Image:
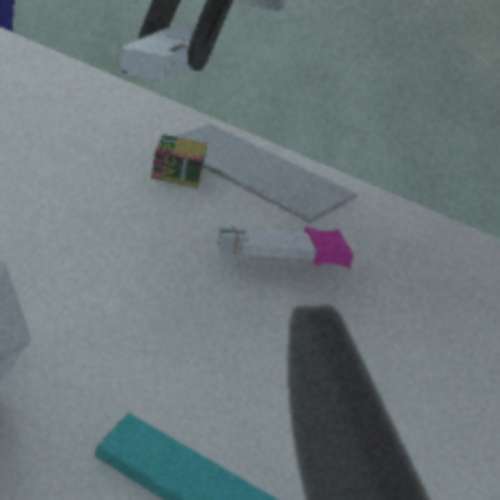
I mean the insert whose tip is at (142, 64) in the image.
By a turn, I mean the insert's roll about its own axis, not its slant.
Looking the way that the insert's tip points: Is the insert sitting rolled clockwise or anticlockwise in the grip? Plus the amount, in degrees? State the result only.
0.1° clockwise
